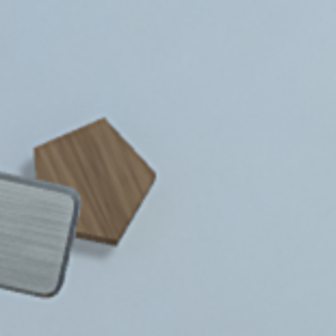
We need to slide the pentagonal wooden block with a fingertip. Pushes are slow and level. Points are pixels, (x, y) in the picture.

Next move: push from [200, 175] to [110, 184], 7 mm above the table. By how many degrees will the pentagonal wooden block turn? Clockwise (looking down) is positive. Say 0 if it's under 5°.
0
